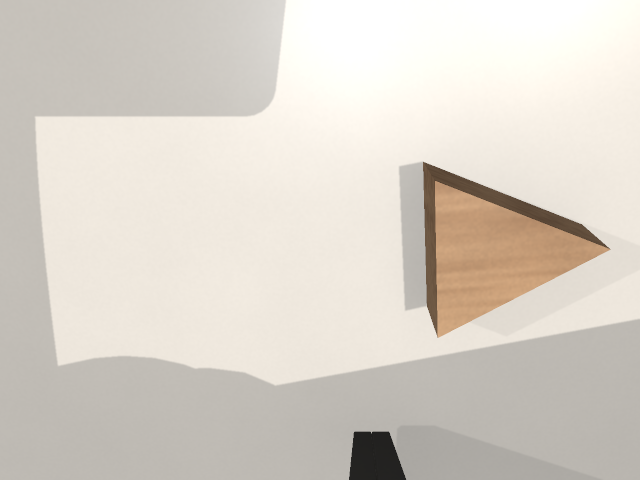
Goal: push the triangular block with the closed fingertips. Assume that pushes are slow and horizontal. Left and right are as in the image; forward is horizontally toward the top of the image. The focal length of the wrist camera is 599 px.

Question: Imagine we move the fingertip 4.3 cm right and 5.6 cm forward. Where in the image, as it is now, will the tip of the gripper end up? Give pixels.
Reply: [621, 212]

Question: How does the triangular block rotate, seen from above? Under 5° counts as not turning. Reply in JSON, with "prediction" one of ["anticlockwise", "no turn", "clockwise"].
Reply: {"prediction": "anticlockwise"}
